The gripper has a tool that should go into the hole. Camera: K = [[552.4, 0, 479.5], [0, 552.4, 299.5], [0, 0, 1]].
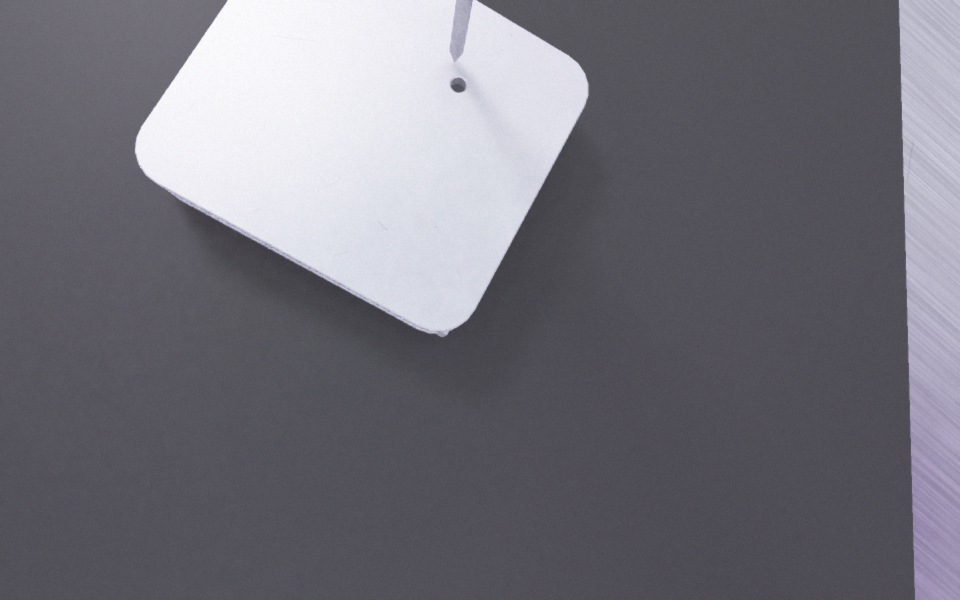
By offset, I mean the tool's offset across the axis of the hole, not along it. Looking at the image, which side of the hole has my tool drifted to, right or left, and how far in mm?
Left, 2.5 mm

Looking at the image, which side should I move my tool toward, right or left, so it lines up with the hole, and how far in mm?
Right, 2.5 mm

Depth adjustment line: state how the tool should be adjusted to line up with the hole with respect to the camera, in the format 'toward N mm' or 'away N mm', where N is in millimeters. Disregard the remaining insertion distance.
toward 6.9 mm
